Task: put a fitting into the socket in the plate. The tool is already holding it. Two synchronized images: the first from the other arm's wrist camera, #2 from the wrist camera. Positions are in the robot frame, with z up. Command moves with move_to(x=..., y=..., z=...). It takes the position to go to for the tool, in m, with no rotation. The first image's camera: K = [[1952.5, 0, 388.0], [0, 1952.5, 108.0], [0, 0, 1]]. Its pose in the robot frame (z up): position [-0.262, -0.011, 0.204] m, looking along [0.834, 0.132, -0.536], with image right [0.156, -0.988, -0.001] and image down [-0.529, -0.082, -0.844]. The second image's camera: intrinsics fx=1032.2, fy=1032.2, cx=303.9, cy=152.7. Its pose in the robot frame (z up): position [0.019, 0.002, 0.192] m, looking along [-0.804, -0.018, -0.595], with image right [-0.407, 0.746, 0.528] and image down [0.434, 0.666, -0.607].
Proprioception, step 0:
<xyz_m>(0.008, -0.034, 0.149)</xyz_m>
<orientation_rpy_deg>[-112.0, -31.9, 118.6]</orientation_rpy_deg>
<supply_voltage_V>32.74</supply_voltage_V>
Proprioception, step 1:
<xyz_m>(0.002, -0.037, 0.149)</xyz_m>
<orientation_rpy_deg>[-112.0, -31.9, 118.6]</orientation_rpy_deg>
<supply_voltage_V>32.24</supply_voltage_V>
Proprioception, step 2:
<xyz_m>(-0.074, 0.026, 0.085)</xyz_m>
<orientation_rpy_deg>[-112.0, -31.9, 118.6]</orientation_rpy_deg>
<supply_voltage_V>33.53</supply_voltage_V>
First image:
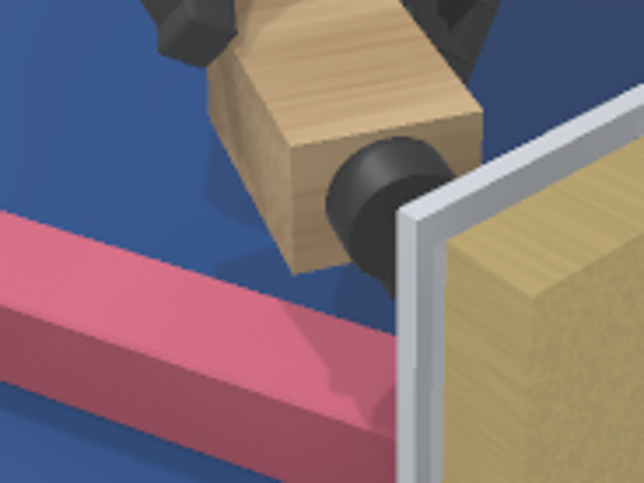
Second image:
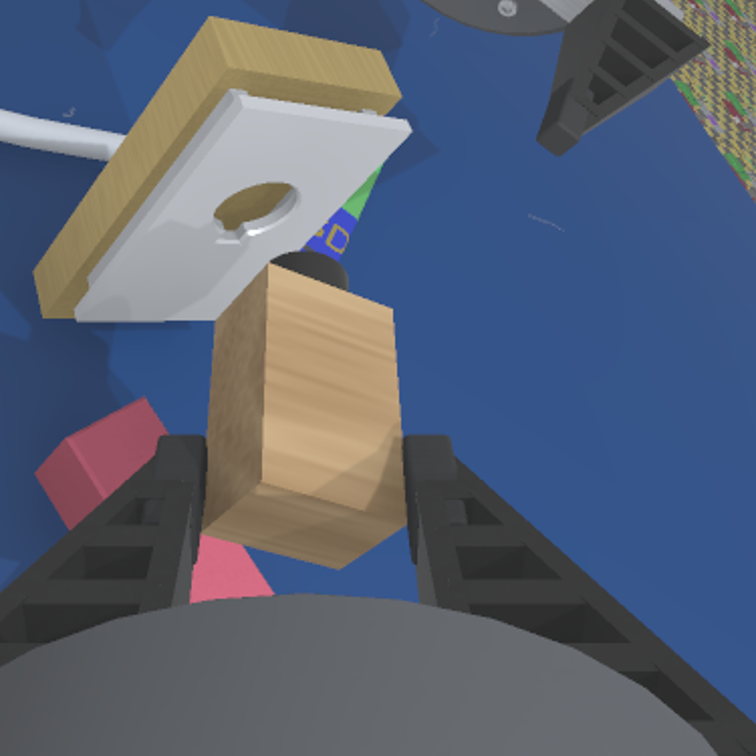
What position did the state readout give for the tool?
(-0.074, 0.026, 0.085)
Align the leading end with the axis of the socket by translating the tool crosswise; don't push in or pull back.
move_to(x=-0.074, y=0.026, z=0.080)
